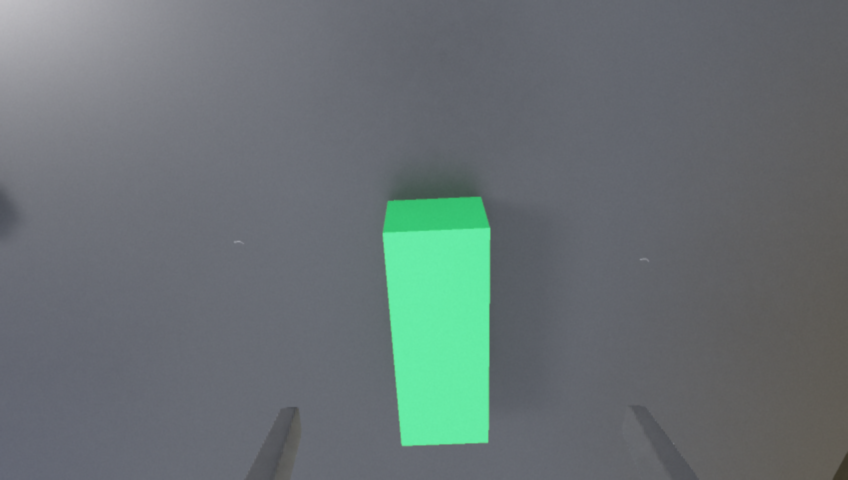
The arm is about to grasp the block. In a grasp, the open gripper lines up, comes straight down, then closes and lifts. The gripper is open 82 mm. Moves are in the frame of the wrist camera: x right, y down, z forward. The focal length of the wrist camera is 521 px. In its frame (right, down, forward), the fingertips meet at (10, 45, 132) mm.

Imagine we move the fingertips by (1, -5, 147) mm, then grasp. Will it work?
Yes.

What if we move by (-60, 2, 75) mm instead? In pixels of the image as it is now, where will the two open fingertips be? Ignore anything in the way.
(193, 359) and (400, 358)

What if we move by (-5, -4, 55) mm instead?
(323, 355) and (553, 354)

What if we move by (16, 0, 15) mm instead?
(369, 400) and (659, 399)

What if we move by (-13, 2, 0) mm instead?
(250, 428) and (574, 426)

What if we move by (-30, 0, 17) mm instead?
(208, 398) and (495, 397)

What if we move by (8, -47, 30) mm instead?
(350, 234) and (613, 233)

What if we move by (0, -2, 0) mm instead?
(300, 411) and (624, 409)
